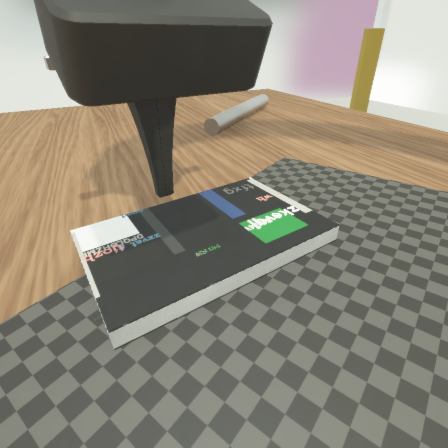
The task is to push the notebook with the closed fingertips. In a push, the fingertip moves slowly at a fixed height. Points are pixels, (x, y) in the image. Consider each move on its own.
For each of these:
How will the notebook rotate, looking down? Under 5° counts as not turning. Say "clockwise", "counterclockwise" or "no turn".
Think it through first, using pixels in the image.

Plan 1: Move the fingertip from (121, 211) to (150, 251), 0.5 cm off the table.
Center of mass: (204, 235)
Looking along the push, its line passes 3.1 cm right of the center of mass.
Pushing on the right turns it counterclockwise.
Answer: counterclockwise

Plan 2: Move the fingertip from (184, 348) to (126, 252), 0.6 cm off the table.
Center of mass: (204, 235)
Looking along the push, its line passes 4.2 cm left of the center of mass.
Pushing on the left turns it clockwise.
Answer: clockwise

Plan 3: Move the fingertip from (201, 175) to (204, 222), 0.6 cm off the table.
Center of mass: (204, 235)
The line of the push goes through the center of mass.
That leaves almost no lever to turn it.
Answer: no turn

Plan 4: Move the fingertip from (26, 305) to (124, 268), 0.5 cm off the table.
Center of mass: (204, 235)
Looking along the push, its line passes 0.1 cm right of the center of mass.
That leaves almost no lever to turn it.
Answer: no turn

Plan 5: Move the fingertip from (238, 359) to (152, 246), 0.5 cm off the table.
Center of mass: (204, 235)
Looking along the push, its line passes 2.8 cm left of the center of mass.
Pushing on the left turns it clockwise.
Answer: clockwise

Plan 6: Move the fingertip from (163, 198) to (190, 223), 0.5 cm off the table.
Center of mass: (204, 235)
The line of the push goes through the center of mass.
That leaves almost no lever to turn it.
Answer: no turn

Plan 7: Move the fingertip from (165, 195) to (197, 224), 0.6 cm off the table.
Center of mass: (204, 235)
Looking along the push, its line passes 0.2 cm left of the center of mass.
That leaves almost no lever to turn it.
Answer: no turn

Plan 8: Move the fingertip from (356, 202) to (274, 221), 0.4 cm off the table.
Center of mass: (204, 235)
The line of the push goes through the center of mass.
That leaves almost no lever to turn it.
Answer: no turn
